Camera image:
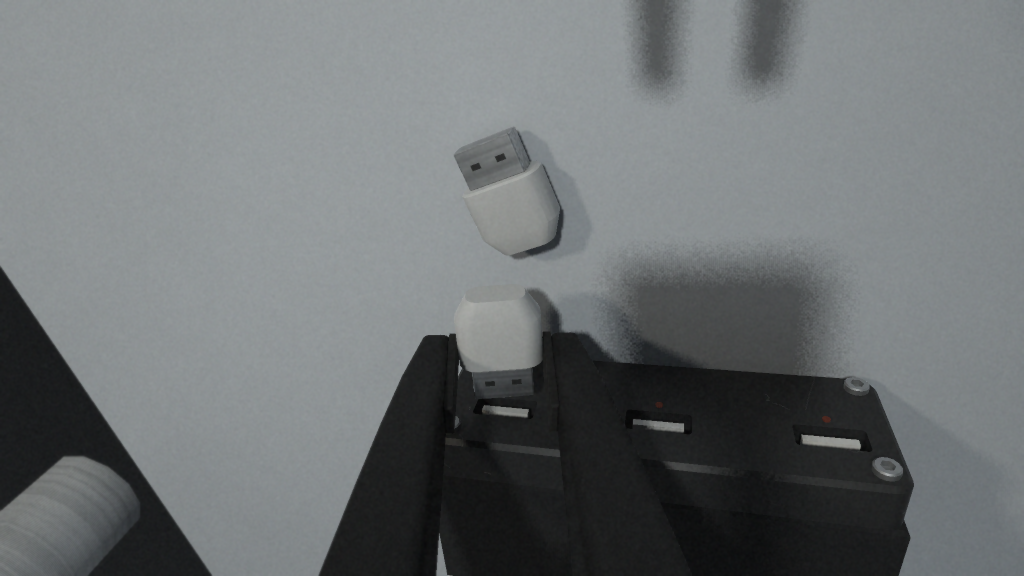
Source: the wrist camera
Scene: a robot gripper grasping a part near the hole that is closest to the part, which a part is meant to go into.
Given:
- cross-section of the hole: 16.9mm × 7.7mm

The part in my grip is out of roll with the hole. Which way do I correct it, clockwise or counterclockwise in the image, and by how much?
Clockwise, by 14.8°.
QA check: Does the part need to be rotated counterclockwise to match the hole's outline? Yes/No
No
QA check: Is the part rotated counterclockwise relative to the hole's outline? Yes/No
Yes
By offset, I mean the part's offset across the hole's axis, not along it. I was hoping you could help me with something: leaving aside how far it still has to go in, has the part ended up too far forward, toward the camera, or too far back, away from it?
back
